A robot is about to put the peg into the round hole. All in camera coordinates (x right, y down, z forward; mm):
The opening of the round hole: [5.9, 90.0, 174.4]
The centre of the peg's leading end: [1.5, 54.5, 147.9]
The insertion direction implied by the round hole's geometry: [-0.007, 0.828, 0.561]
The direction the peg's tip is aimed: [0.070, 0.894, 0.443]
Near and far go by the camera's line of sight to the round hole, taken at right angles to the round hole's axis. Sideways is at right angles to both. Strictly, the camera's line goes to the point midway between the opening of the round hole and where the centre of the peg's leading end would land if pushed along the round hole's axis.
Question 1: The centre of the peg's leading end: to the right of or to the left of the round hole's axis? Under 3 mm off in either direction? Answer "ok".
left
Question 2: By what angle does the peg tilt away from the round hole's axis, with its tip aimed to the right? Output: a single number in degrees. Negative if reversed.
5
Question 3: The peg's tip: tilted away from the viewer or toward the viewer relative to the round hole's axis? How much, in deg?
toward, 8°
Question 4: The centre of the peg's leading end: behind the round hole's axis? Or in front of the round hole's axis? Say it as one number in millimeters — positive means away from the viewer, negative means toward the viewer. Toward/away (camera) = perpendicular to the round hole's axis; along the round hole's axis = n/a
-2.2
